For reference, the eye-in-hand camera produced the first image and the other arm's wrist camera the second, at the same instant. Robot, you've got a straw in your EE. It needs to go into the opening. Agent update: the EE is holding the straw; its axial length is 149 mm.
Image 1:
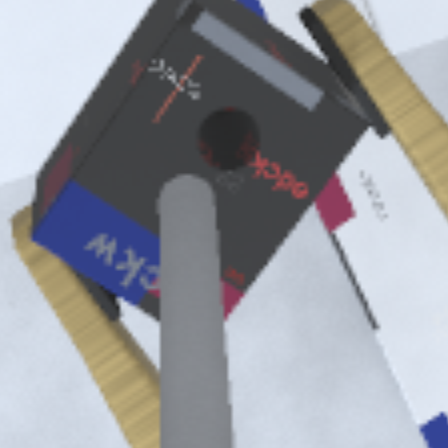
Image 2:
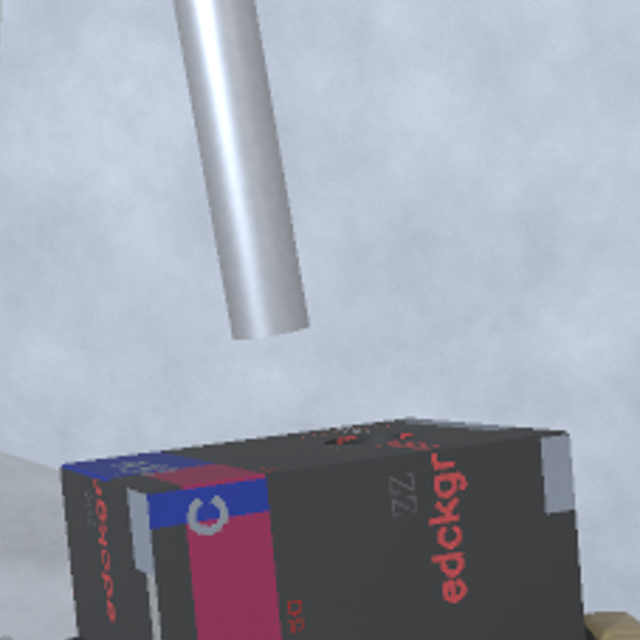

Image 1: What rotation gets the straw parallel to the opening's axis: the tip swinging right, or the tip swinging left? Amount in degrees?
Left, 1°
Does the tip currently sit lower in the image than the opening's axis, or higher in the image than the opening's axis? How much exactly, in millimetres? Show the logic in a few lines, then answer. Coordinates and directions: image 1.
Tip at (186, 201), opening at (228, 139)
Gap along the axis ≈ 9.3 mm
Pushed straight in, it lands at (183, 182)
Its miss has a component of 43.0 px down in the image
Scale that way ≈ 8.46 px/mm
Offset = 43.0 / 8.46 = 5.1 mm
Answer: Lower, 5.1 mm
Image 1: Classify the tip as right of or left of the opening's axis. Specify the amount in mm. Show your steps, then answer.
Tip at (186, 201), opening at (228, 139)
Gap along the axis ≈ 9.3 mm
Pushed straight in, it lands at (183, 182)
Its miss has a component of 43.8 px left
Scale that way ≈ 8.6 px/mm
Offset = 43.8 / 8.6 = 5.1 mm
Answer: Left, 5.1 mm
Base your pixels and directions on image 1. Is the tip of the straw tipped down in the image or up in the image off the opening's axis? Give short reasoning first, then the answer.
Tip at (186, 201)
50 mm back along its center line: (194, 390)
If it were straight, that would be at (209, 337)
The difference has a component of 53.4 px down in the image
At about 10.48 px/mm, that's 53.4 / 10.48 = 5.1 mm
Its rear end leans asin(5.1 / 50) = 6° that way, so its tip points up in the image
Answer: Up
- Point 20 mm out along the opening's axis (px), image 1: (240, 179)
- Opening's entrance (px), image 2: (368, 438)
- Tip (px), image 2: (271, 332)
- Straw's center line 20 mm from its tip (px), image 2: (227, 79)
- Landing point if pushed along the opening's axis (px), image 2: (282, 448)
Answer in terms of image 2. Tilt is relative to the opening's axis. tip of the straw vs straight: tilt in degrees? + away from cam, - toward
+4°
